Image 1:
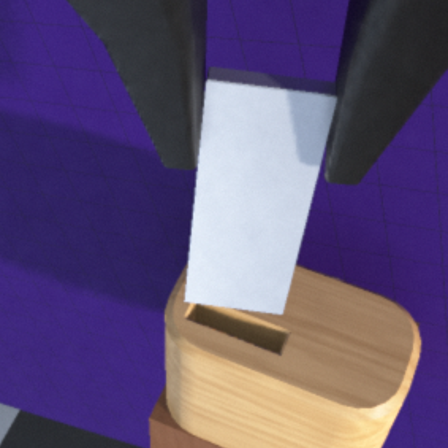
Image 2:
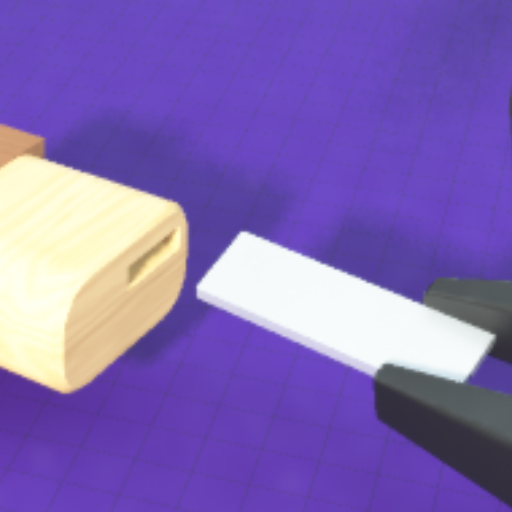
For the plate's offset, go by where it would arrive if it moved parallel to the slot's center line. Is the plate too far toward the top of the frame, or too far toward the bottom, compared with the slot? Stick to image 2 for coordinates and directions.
Too far toward the top
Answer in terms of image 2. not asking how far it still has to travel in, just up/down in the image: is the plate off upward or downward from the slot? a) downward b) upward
b
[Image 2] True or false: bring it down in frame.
True
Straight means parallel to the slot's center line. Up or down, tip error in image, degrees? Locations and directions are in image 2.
Up 4°
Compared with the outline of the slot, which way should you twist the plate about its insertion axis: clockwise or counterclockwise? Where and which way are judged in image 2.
Twist it clockwise.
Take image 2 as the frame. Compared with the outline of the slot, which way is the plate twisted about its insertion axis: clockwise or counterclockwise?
It's twisted counterclockwise.
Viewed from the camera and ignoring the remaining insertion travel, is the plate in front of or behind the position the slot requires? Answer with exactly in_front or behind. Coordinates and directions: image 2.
in_front
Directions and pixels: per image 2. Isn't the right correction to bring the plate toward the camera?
No
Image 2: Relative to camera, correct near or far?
Far
